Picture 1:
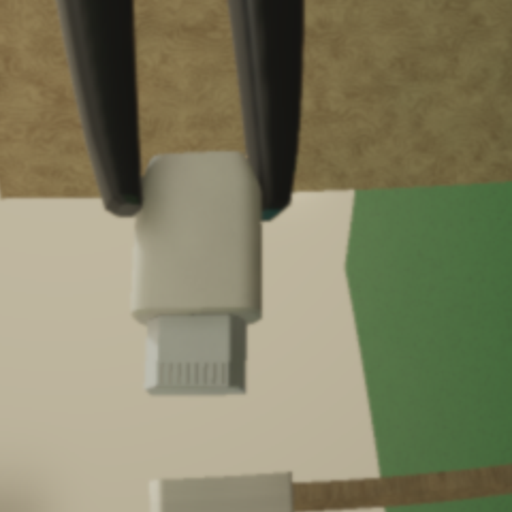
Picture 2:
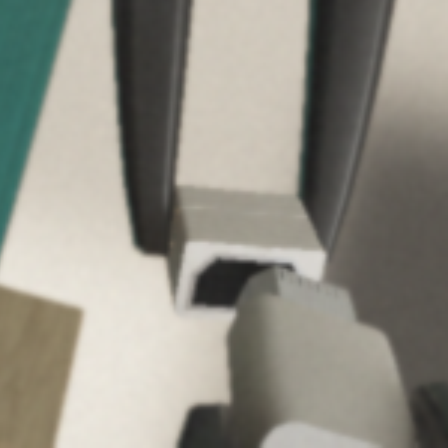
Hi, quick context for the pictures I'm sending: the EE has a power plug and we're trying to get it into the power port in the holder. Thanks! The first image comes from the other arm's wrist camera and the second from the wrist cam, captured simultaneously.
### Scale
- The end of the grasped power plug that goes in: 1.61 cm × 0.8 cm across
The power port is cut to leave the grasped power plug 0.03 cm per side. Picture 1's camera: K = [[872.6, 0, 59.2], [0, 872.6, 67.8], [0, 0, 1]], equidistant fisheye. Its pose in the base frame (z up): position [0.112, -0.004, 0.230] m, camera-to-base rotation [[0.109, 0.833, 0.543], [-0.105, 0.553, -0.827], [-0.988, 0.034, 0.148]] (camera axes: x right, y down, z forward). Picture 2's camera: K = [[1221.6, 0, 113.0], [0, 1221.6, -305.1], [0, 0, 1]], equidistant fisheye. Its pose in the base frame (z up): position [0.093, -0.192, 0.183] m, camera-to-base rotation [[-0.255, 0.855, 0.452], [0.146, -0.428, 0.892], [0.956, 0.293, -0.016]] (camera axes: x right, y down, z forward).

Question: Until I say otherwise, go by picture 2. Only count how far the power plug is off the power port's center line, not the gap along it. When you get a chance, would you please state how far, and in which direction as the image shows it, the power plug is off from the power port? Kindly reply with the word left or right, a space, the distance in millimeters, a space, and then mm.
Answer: right 6.0 mm
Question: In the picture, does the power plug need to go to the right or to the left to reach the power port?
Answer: It needs to go to the left.
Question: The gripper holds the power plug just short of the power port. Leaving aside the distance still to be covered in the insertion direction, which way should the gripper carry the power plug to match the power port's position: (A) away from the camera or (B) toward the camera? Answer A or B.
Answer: A
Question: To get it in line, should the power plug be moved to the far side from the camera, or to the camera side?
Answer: To the far side from the camera, 2.4 mm.
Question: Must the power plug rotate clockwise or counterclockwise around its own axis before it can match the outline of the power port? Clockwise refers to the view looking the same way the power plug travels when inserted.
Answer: counterclockwise
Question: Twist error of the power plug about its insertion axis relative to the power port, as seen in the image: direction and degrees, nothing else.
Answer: clockwise 15°
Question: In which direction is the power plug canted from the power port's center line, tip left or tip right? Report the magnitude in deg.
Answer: 5 deg right
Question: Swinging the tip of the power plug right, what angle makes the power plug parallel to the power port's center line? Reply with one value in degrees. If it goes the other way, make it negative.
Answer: -5
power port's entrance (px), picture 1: [219, 477]
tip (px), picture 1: [194, 391]
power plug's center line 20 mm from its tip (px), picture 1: [197, 273]
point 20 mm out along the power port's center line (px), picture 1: [213, 359]
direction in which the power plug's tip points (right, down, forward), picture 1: [-0.08, 0.86, -0.50]
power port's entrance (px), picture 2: [249, 285]
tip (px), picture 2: [299, 300]
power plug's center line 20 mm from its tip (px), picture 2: [313, 373]
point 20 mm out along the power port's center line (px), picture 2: [269, 348]
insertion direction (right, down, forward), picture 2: [-0.03, 0.01, 1.00]
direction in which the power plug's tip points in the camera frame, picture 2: [0.05, 0.00, 1.00]
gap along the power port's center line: 14.0 mm
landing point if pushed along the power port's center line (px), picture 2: [283, 259]
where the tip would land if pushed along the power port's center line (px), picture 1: [197, 478]
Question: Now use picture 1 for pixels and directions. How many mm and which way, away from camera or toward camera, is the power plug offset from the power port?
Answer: 5.5 mm toward the camera.
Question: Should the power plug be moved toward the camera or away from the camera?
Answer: away from the camera
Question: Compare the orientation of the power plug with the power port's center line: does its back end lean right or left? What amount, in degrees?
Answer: 4 deg right
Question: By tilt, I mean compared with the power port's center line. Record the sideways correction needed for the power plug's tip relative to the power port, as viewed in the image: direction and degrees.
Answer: Right, 4°
